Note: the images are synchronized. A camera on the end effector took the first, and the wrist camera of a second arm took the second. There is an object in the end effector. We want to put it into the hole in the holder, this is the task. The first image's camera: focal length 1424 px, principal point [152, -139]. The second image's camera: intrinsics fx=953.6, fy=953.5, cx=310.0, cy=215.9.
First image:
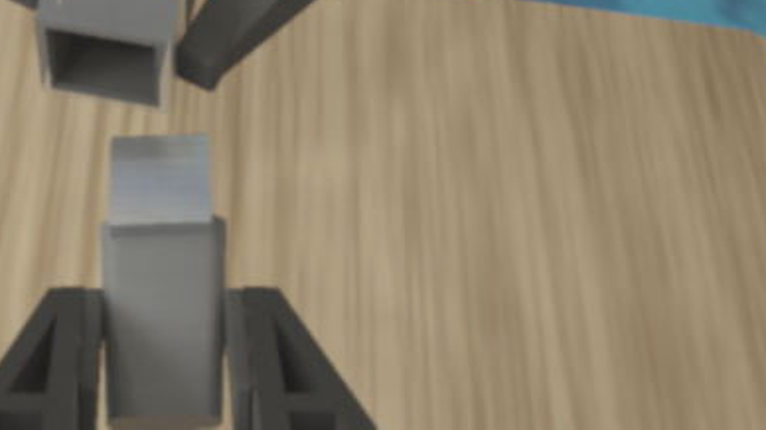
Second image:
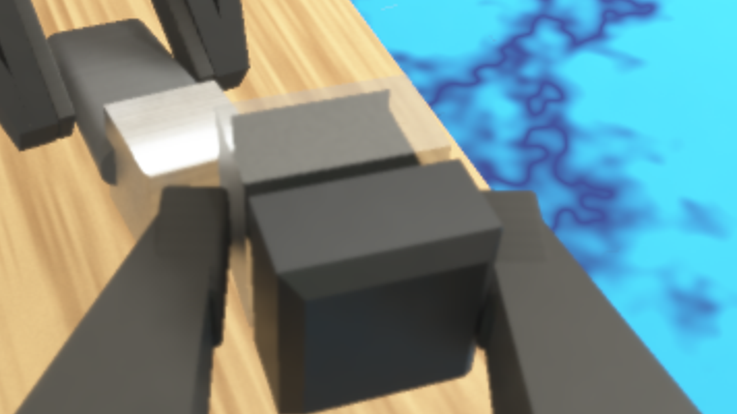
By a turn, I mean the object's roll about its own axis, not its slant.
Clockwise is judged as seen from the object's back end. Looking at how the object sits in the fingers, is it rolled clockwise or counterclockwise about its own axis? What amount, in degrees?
counterclockwise, 4.2°
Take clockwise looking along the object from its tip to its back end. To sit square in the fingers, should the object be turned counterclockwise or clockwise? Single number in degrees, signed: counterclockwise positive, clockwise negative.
4.2
